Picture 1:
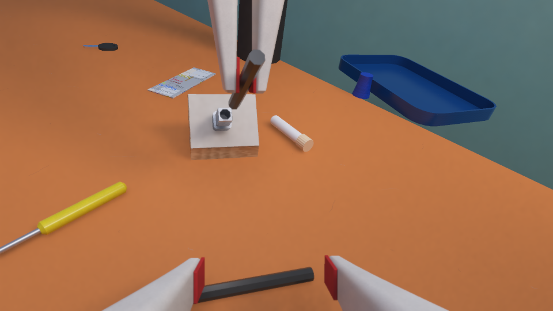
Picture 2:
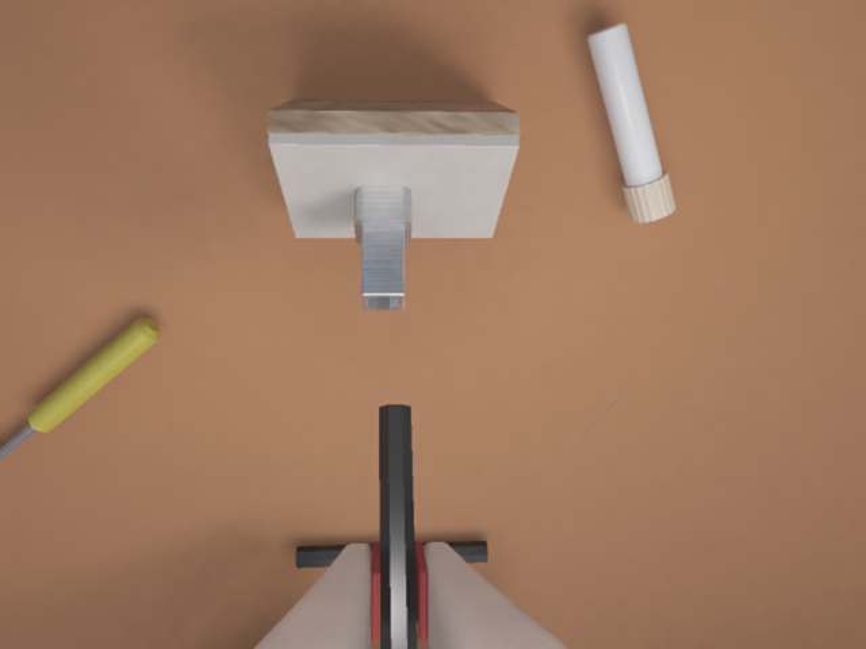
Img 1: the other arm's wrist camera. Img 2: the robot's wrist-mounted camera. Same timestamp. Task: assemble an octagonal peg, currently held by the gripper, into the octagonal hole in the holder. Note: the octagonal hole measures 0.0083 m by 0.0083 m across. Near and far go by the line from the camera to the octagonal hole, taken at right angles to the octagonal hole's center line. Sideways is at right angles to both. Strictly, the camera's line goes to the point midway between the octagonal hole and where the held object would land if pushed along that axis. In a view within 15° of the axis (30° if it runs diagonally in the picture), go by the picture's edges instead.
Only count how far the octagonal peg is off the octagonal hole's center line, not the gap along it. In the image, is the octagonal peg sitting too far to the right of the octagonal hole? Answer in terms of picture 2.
Yes
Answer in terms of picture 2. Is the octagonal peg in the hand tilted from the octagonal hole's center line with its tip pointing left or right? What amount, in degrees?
1° left
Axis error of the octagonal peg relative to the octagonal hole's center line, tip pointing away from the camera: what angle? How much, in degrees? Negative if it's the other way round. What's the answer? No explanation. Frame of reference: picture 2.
3
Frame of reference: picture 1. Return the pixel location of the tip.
[233, 103]
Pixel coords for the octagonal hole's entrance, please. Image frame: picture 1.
[225, 114]
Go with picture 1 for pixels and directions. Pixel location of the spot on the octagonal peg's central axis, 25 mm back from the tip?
[240, 91]
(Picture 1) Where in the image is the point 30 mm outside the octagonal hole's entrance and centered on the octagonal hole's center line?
[230, 104]
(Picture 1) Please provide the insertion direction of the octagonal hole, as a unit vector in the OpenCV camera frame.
[-0.28, 0.11, 0.95]
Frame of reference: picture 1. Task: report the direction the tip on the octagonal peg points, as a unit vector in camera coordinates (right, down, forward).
[-0.28, 0.16, 0.95]
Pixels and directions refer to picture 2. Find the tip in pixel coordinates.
[394, 408]
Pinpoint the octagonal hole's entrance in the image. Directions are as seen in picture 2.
[383, 303]
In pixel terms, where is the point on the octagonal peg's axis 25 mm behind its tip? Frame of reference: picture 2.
[396, 516]
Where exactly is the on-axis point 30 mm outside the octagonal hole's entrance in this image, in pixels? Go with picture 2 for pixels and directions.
[383, 419]
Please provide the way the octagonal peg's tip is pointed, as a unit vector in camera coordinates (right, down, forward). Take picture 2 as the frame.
[-0.03, -0.92, 0.39]
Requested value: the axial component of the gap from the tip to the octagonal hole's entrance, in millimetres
27.5
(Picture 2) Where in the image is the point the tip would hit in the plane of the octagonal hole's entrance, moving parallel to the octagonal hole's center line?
[394, 301]
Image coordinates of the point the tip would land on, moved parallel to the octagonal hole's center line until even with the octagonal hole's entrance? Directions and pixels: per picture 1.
[228, 113]
